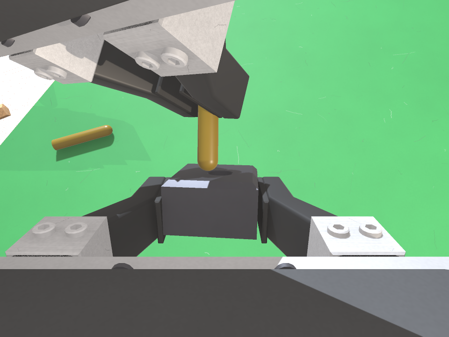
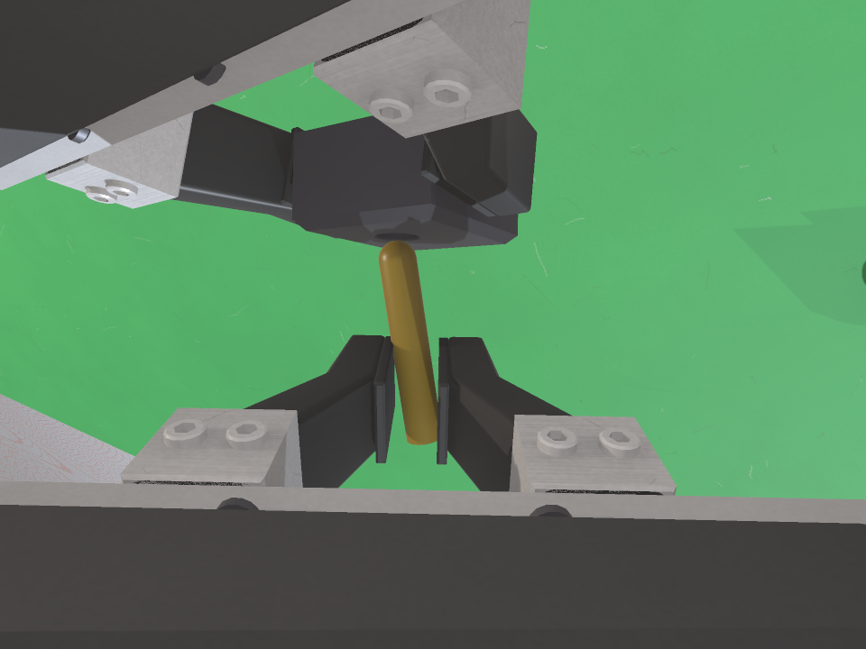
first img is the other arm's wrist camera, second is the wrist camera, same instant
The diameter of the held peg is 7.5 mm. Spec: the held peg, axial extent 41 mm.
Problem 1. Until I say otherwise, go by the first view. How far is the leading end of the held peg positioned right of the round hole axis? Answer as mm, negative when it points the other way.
-4.7

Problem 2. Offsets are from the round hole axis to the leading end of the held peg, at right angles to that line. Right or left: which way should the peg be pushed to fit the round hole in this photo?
It should be pushed to the right.

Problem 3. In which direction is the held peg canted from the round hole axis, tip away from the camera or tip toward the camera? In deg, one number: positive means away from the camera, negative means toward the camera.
-15

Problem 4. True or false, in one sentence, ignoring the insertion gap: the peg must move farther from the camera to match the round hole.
True, it must move farther from the camera.

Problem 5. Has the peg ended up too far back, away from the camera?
No
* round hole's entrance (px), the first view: [220, 172]
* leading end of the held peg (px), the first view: [207, 170]
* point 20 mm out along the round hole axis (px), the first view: [220, 119]
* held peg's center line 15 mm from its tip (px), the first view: [208, 129]
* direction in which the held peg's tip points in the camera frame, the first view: [-0.01, 1.00, -0.07]
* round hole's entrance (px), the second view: [397, 237]
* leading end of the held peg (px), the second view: [394, 240]
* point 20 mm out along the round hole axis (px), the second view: [395, 332]
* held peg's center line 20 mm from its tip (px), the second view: [409, 339]
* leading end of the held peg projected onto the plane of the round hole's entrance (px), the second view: [394, 230]
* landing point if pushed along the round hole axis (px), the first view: [207, 176]

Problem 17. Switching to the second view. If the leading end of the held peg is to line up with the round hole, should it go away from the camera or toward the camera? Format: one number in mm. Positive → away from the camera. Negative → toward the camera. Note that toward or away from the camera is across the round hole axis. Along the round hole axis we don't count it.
+7.5

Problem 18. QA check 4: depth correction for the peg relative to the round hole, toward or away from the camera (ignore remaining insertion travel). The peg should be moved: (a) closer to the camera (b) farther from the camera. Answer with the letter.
b
